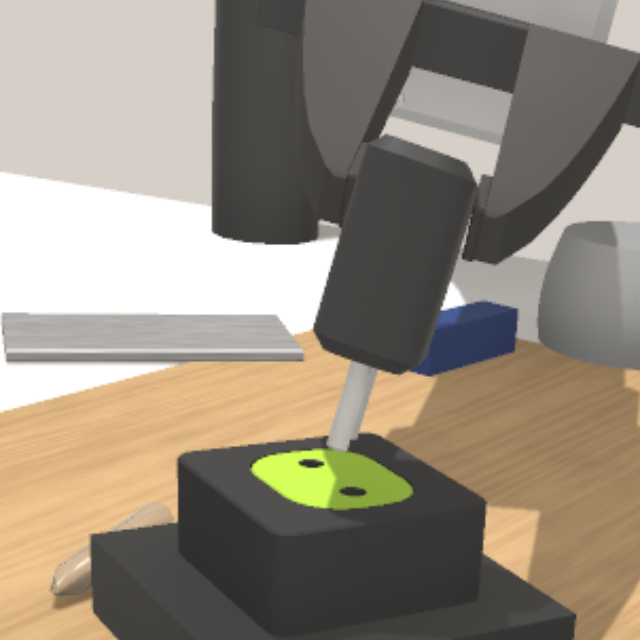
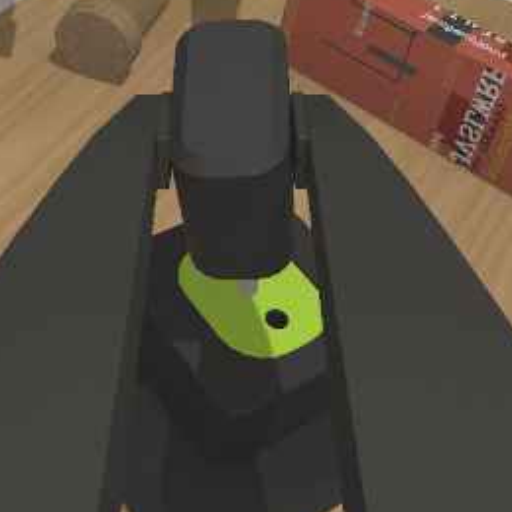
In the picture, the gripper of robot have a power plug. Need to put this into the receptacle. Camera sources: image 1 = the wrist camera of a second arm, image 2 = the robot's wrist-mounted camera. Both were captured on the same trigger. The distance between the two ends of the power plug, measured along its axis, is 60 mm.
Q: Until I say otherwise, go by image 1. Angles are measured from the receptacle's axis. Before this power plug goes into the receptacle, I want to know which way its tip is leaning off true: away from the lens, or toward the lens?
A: Toward the lens
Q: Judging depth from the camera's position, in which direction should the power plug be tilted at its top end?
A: Toward the camera's position
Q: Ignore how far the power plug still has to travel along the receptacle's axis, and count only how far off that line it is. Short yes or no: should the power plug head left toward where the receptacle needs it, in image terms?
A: Yes
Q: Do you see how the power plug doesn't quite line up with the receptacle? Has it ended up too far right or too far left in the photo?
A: It's ended up too far right.
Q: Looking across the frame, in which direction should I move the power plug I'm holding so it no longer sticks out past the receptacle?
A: To the left.
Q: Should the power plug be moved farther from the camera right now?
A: Yes
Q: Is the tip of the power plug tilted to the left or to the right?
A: The tip is tilted to the left.
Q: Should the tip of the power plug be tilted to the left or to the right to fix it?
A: The tip should be tilted to the right.
